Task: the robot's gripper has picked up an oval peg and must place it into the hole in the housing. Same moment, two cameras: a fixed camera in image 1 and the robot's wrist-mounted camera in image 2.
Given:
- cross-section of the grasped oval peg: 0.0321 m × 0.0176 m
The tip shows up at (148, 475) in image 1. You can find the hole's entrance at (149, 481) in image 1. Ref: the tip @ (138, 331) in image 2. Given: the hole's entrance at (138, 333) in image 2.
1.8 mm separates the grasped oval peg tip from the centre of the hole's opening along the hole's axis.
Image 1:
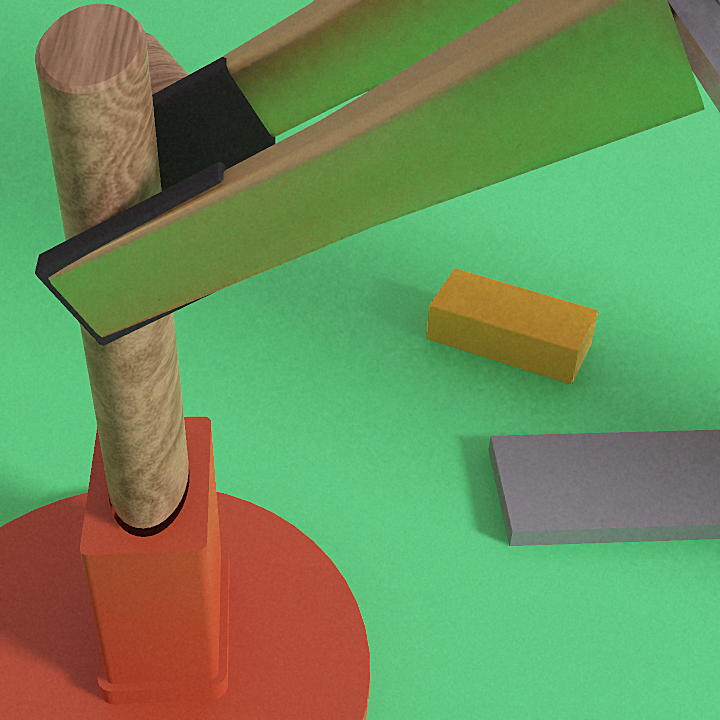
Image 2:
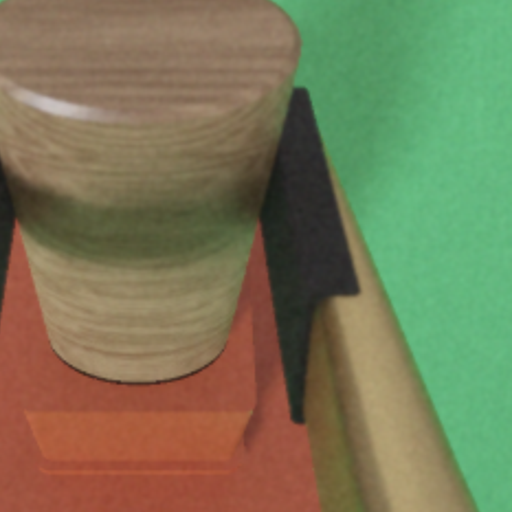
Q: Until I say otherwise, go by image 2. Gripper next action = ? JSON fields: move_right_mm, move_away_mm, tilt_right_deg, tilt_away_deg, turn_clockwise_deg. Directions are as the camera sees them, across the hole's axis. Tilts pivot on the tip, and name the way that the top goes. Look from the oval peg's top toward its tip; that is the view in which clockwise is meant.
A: {"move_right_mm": 0.0, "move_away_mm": 0.1, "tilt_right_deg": 0, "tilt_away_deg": 0, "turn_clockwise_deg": 0}
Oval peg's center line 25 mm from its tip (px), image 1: (137, 393)
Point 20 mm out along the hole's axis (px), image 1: (140, 416)
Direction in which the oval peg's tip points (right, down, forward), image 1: [-0.03, 0.75, 0.66]
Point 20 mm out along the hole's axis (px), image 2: (138, 300)
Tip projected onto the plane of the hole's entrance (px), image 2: (138, 334)
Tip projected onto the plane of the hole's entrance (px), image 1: (149, 481)

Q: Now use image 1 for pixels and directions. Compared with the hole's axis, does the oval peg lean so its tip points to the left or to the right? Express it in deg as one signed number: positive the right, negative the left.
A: 0
